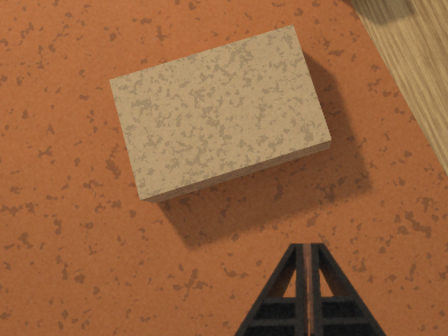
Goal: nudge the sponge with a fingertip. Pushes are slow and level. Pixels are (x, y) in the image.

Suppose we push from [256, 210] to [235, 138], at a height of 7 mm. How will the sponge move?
It slides along with almost no turn.
